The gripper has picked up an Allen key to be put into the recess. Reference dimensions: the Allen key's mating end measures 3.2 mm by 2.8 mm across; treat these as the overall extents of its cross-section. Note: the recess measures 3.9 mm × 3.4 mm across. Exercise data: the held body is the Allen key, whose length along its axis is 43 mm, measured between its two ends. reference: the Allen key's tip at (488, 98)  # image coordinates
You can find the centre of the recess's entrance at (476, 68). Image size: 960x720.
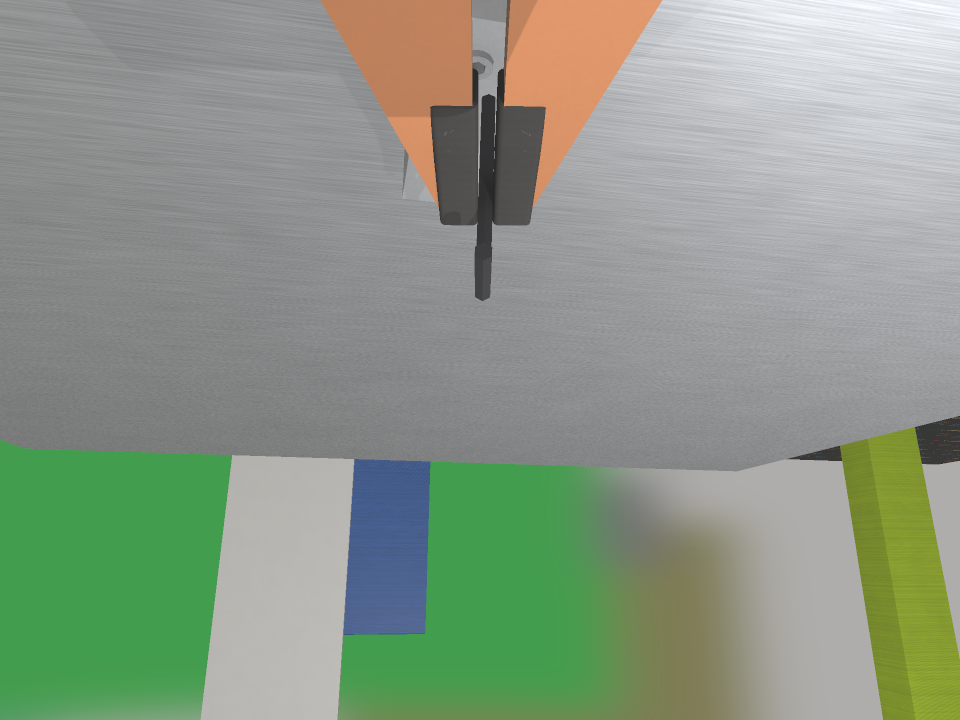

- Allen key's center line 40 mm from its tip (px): (482, 281)
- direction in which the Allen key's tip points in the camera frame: [0.03, -0.95, 0.31]
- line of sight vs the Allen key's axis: 50.0°
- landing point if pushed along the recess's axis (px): (488, 70)
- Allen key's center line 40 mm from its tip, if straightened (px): (488, 283)
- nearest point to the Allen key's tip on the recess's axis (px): (476, 97)
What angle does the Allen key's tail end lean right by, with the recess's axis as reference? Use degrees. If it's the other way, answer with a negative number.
-1.3
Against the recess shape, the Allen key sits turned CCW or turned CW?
CCW
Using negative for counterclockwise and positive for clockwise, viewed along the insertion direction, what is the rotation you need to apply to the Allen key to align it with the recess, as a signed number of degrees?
+10.8°
